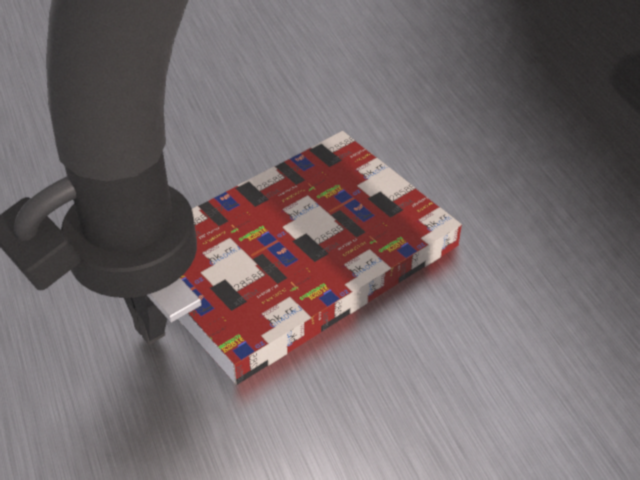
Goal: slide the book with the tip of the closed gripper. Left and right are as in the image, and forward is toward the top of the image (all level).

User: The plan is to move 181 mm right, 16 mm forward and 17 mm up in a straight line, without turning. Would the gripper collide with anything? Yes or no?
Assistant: Yes
